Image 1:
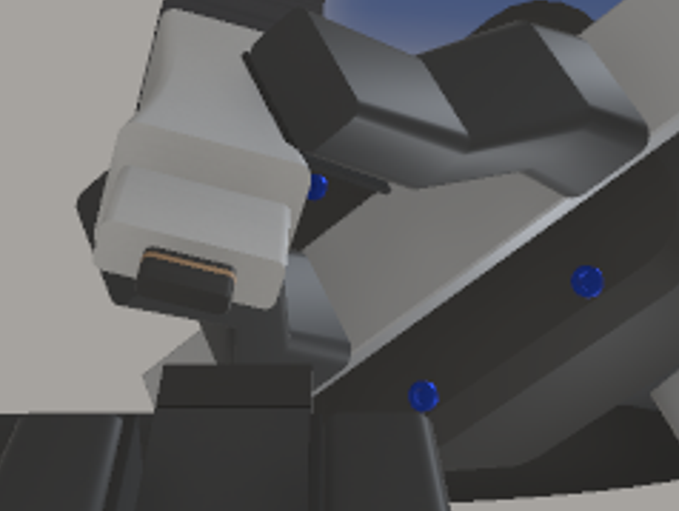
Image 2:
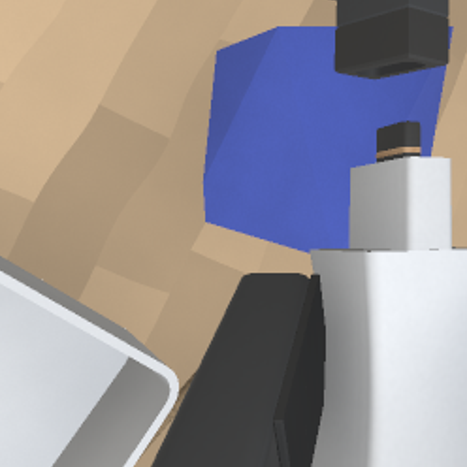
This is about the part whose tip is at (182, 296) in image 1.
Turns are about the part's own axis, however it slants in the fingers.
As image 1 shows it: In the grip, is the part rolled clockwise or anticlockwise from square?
Anticlockwise
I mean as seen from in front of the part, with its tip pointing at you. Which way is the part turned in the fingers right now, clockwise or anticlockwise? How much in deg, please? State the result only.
Anticlockwise, 31°
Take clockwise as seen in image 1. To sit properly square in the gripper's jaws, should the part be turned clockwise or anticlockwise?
Clockwise
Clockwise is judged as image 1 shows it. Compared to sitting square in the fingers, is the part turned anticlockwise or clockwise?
Anticlockwise
